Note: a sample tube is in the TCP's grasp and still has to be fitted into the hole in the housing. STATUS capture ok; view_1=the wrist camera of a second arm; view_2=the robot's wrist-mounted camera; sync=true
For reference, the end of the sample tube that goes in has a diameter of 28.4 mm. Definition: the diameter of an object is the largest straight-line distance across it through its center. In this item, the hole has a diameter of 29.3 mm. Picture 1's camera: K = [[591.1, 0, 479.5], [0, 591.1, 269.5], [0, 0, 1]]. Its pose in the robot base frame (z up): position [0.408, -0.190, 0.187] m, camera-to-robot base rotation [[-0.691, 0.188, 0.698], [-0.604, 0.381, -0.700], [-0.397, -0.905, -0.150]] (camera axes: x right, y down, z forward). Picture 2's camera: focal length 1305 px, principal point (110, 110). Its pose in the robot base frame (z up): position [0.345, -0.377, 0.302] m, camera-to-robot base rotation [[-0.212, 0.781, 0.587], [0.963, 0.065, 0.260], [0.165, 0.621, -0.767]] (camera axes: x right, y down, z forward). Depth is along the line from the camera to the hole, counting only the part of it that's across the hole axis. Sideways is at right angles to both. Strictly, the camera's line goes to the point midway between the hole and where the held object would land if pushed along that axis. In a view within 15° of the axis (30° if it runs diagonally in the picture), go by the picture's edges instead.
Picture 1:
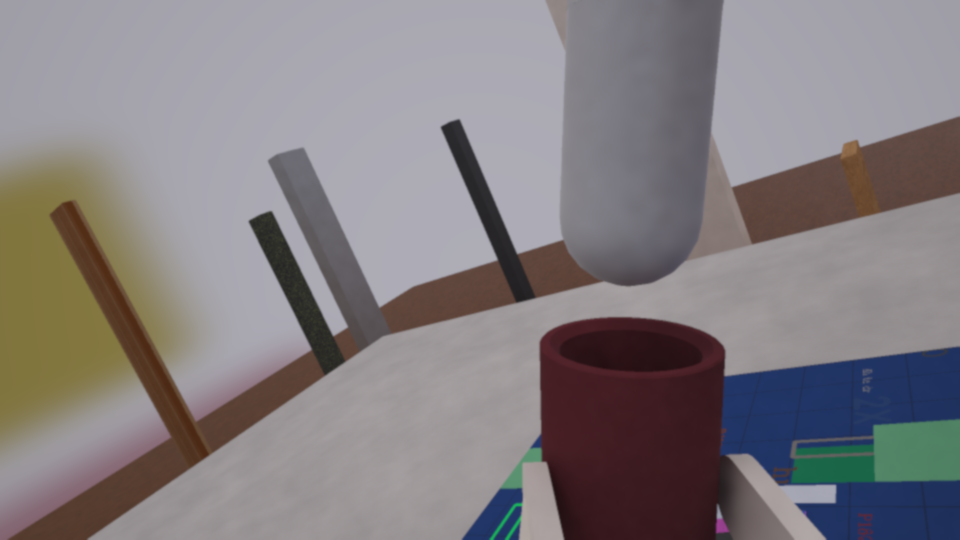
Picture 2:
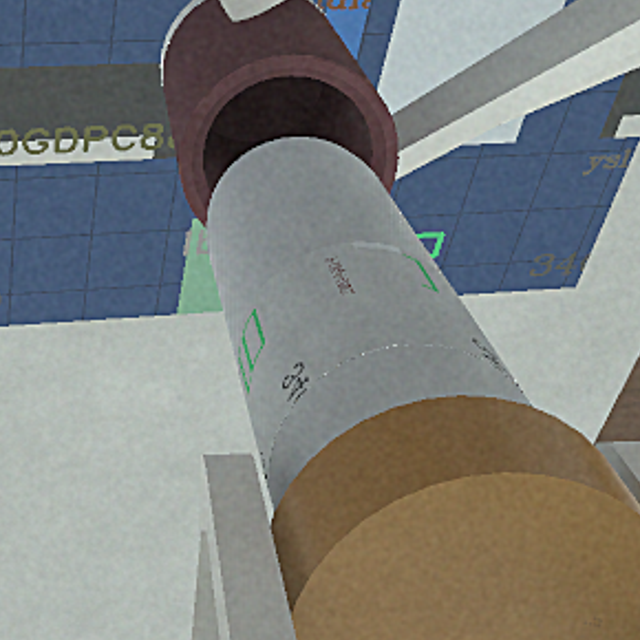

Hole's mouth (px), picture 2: (289, 161)
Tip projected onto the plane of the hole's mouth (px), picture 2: (274, 170)
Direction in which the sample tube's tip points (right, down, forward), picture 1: [0.00, 0.97, 0.24]
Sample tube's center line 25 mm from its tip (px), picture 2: (312, 258)
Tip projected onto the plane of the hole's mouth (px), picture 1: (624, 337)
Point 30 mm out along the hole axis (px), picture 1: (631, 198)
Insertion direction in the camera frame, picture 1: [0.04, 0.98, 0.21]
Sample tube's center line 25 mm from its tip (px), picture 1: (632, 162)
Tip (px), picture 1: (624, 282)
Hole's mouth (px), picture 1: (629, 342)
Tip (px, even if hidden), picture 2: (285, 198)
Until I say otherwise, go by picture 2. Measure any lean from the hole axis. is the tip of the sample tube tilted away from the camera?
yes
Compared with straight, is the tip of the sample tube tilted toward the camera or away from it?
The tip is tilted 3° away from the camera.
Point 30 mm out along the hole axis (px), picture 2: (319, 234)
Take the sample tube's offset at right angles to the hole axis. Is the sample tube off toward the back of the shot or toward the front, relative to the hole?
Toward the back
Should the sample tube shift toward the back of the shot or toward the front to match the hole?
Toward the front
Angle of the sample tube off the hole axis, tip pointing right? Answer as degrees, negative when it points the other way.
-1
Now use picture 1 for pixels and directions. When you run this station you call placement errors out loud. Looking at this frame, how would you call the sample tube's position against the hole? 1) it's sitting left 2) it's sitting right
1
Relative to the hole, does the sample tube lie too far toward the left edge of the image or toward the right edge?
It lies too far toward the left edge.
